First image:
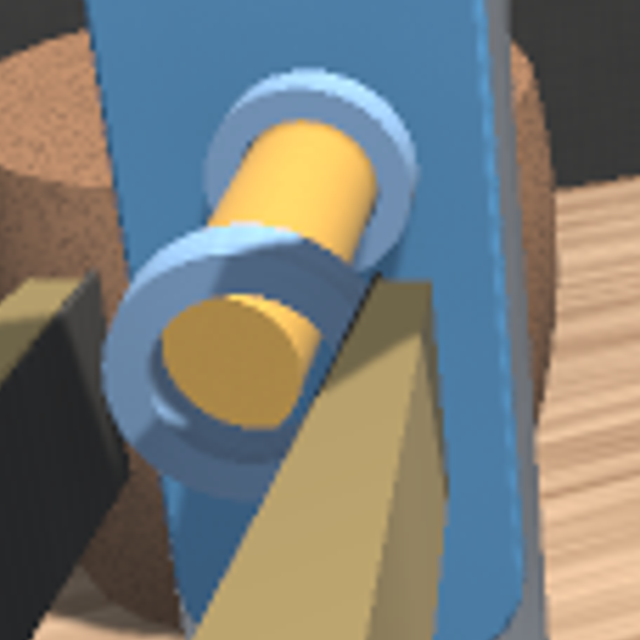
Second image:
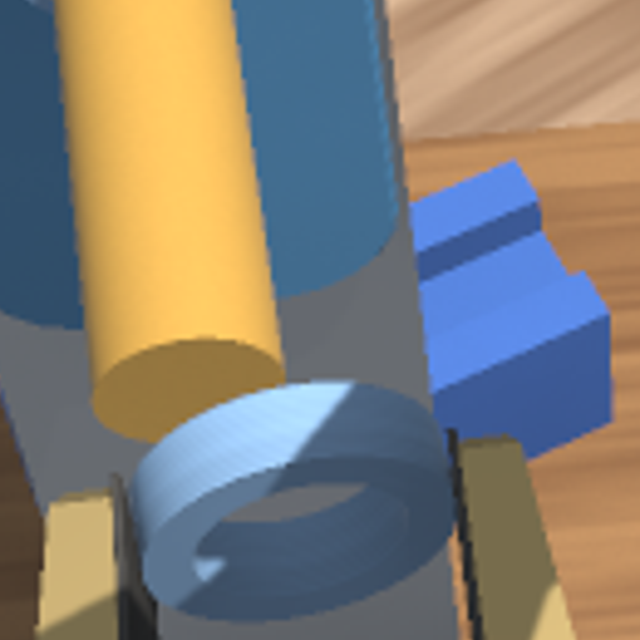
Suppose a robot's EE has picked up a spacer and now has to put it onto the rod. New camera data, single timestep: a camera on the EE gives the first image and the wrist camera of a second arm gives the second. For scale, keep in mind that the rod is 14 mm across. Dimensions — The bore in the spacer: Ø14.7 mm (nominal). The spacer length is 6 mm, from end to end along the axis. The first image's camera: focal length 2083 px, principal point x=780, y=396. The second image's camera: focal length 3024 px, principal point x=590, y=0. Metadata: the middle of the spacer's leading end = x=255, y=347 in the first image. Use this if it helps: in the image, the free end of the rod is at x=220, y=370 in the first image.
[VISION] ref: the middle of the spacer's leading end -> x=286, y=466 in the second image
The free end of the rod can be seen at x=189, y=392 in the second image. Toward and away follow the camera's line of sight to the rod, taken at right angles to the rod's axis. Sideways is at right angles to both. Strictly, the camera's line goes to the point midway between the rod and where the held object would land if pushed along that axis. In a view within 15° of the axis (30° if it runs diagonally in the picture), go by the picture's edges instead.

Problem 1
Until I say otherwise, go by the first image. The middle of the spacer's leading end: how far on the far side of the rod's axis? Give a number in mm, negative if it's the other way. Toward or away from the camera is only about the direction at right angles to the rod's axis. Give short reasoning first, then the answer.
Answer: The first image: leading end at x=255, y=347, rod at x=220, y=370
The second image: leading end at x=286, y=466, rod at x=189, y=392
Let g be the gap along the axis, d the offset away from the first image's camera, and s the offset to the right in the first image
s ≈ 1.8 mm
In the first image it looks -2.8 mm out along the axis: 0.49 g + 0.87 d - 0.01 s = -2.8
In the second image it looks 5.9 mm out along the axis: 0.85 g + 0.48 d + 0.22 s = 5.9
Solving: g = 12.1 mm, d = -10.0 mm
=> -10.0
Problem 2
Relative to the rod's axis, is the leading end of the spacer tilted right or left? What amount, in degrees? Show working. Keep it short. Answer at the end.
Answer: Leading end at x=255, y=347
10 mm back along its center line: x=237, y=407
If it were straight, that would be at x=229, y=405
The difference has a component of 7.9 px right
At about 13.55 px/mm, that's 7.9 / 13.55 = 0.6 mm
Its rear end leans asin(0.6 / 10) = 3° that way, so its leading end points left
=> Left, 3°
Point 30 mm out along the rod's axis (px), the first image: x=134, y=552
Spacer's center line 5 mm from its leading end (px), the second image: x=299, y=530
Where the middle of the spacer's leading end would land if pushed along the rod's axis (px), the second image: x=265, y=317
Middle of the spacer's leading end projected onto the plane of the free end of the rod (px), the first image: x=283, y=284
